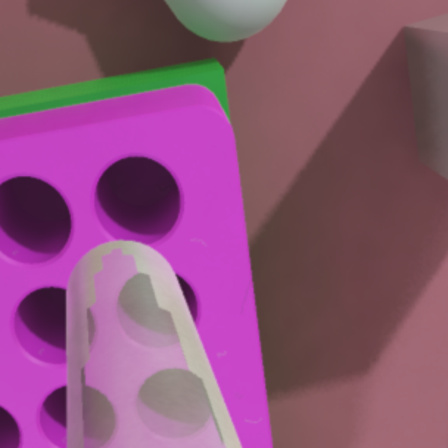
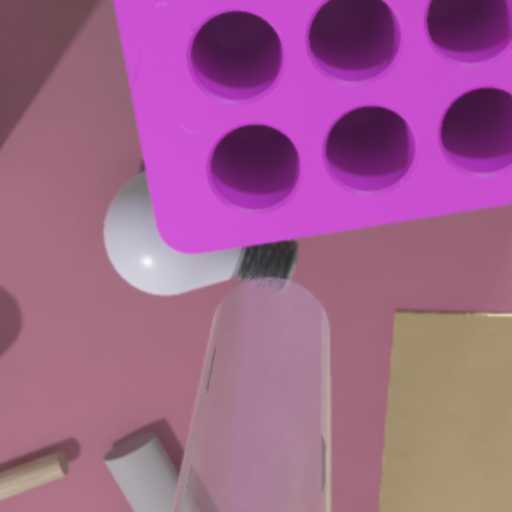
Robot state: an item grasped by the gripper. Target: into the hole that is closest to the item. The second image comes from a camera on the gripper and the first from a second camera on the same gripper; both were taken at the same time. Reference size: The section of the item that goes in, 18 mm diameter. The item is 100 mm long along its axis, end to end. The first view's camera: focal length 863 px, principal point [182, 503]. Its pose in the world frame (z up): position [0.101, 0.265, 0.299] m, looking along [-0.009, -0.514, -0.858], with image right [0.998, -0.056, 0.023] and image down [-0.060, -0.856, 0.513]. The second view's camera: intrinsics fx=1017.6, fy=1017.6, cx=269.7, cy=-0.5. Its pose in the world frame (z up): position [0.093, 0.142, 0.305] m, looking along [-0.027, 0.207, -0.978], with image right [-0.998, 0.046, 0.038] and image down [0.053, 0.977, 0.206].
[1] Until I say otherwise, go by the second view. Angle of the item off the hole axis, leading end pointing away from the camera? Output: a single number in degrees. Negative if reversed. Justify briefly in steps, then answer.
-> Leading end at [271, 328]
30 mm back along its center line: [258, 453]
If it were straight, that would be at [280, 453]
The difference has a component of 1.3 px nearer to the camera
At about 7.11 px/mm, that's 1.3 / 7.11 = 0.2 mm
Its back end leans asin(0.2 / 30) = 0° that way
Answer: 0

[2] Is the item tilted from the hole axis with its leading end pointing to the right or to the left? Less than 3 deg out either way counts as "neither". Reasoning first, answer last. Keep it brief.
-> Leading end at [271, 328]
30 mm back along its center line: [258, 453]
If it were straight, that would be at [280, 453]
The difference has a component of 22.4 px to the left
At about 8.03 px/mm, that's 22.4 / 8.03 = 2.8 mm
Its back end leans asin(2.8 / 30) = 5° that way, so its leading end points to the right
Answer: Right
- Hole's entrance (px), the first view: [137, 202]
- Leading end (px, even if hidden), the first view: [122, 295]
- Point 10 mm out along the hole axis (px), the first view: [136, 212]
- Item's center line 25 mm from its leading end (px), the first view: [133, 351]
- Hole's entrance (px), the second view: [255, 168]
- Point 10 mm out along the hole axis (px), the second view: [256, 186]
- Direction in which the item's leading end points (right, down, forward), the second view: [0.06, -0.21, 0.98]
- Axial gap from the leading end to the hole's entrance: 67.8 mm
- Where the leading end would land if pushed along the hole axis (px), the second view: [259, 166]
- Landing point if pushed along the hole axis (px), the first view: [133, 204]
